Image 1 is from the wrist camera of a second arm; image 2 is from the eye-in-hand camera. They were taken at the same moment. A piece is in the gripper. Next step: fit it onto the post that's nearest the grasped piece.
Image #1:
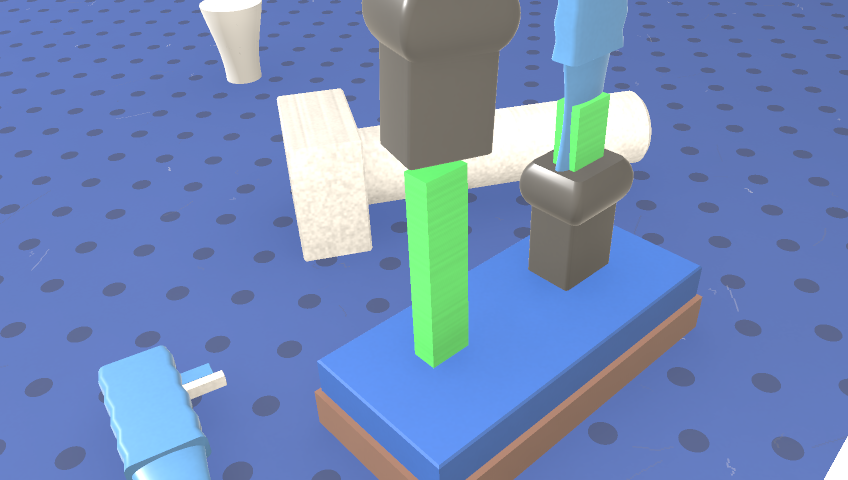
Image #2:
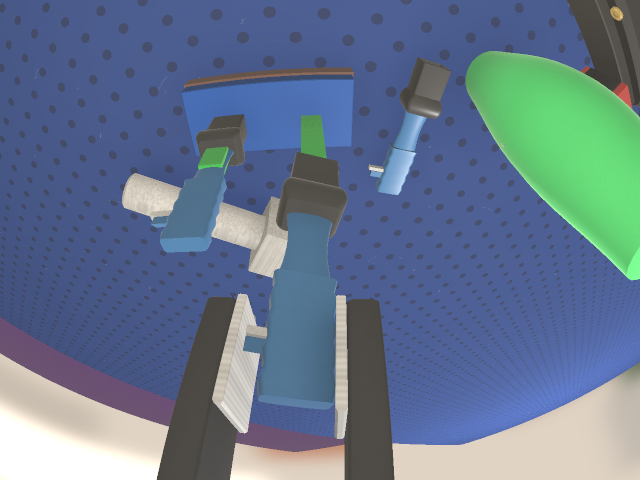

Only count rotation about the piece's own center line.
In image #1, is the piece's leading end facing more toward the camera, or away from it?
away
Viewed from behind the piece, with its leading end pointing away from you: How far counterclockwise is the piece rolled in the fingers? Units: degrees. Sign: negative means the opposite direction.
-16
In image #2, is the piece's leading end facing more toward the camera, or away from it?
away
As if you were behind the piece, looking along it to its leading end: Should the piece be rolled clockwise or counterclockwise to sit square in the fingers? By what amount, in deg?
counterclockwise, 16°
